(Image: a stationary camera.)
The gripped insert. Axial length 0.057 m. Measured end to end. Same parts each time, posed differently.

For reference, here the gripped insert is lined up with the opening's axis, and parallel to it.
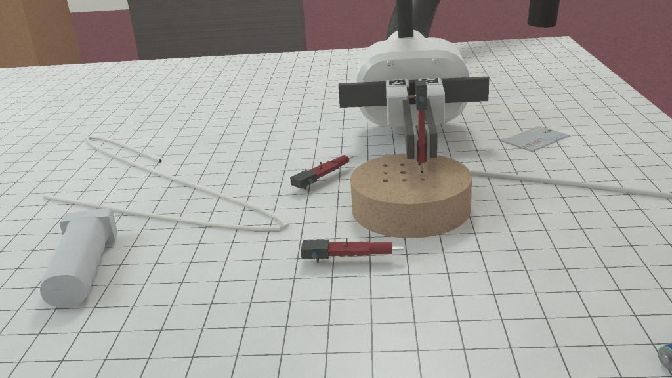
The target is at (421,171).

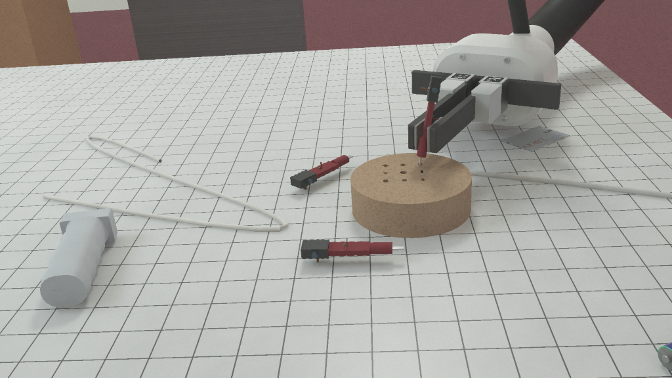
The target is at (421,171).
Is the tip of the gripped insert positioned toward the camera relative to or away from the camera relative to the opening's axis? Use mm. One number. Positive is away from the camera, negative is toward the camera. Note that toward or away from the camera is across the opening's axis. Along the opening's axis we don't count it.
+3.1
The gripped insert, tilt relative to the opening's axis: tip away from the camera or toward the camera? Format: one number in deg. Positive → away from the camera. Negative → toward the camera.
-13
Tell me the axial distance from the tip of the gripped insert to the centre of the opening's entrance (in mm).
2.6

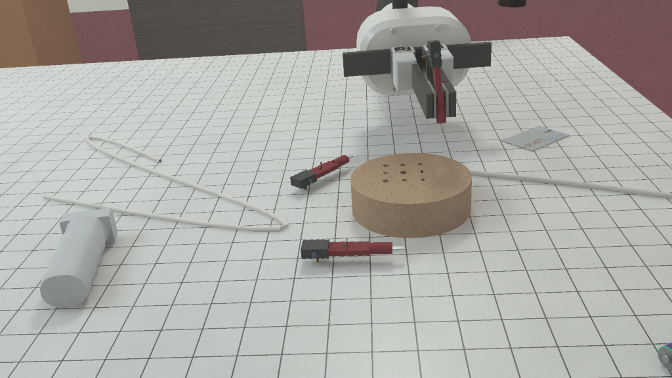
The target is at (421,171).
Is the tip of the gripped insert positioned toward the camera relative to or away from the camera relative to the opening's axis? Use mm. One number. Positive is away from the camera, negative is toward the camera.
+12.8
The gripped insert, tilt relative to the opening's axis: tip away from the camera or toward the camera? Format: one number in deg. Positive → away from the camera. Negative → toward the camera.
-7
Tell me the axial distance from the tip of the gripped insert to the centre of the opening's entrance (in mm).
21.8

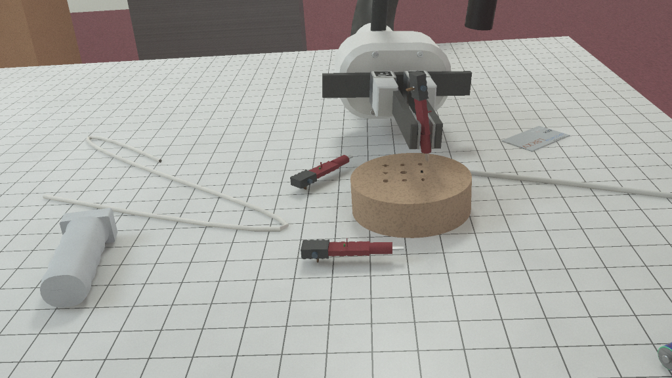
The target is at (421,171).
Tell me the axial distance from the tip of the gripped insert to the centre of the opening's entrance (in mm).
7.5

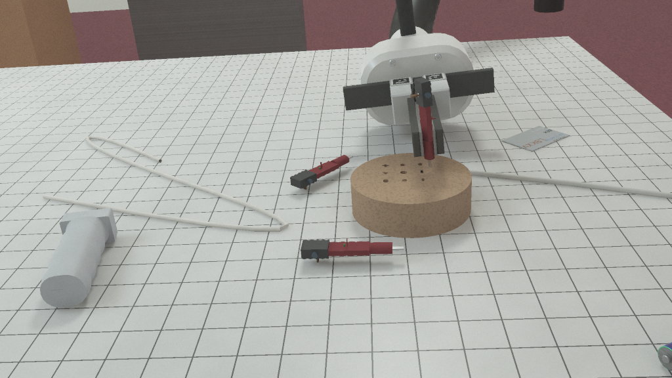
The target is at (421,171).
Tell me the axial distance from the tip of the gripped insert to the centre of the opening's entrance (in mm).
3.1

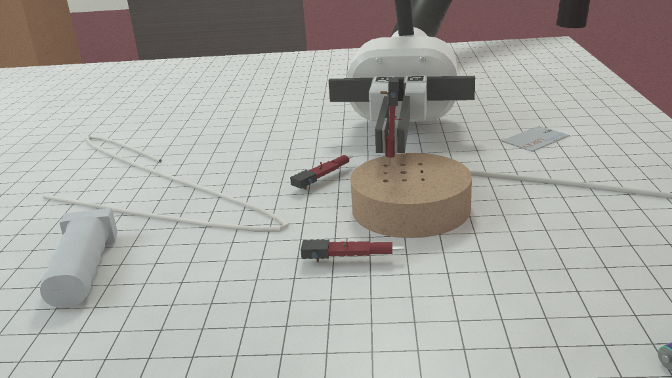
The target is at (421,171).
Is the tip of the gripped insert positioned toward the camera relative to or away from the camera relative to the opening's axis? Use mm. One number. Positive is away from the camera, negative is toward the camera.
+11.9
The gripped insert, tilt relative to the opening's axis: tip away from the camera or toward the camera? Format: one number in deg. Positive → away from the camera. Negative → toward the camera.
-1
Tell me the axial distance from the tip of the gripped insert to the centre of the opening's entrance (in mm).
0.2

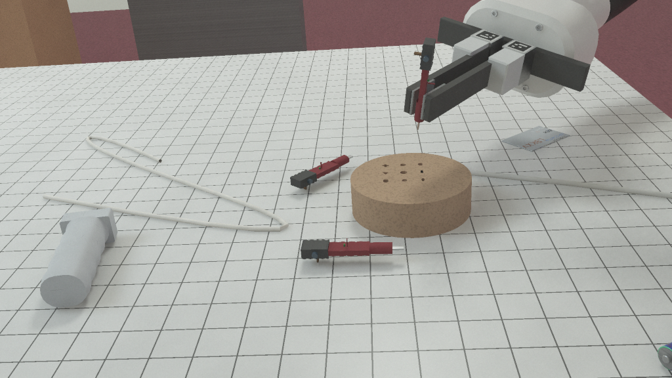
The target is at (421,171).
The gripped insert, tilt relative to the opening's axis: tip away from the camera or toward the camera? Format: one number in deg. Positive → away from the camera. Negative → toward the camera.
+9
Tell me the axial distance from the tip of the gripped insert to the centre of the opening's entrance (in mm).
29.2

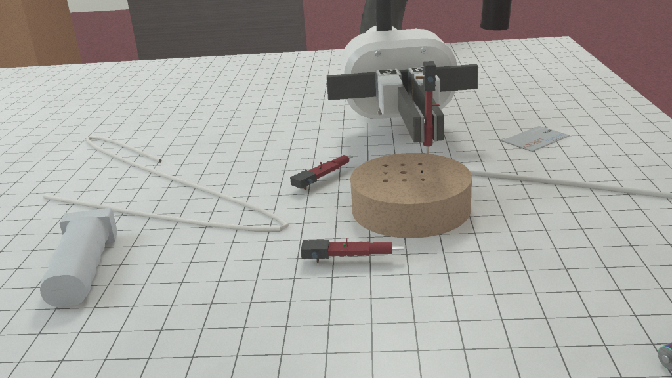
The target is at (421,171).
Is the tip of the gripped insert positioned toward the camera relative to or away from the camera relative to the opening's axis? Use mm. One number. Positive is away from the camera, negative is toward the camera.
-3.8
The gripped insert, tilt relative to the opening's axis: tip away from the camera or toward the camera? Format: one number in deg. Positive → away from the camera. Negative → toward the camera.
-1
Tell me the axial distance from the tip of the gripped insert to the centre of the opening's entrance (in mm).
13.7
